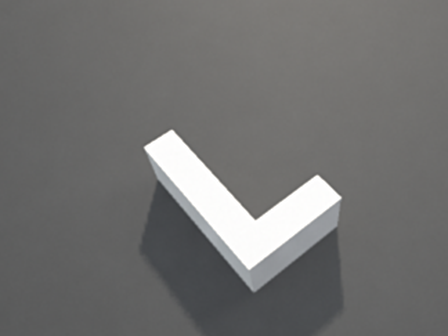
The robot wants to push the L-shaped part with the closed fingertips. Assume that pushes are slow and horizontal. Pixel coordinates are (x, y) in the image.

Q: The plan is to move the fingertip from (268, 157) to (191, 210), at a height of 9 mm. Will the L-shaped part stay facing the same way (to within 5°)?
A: No

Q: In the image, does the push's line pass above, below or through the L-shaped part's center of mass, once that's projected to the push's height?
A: Above it

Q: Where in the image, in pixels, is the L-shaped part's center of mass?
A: (238, 213)

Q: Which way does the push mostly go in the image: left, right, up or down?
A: left
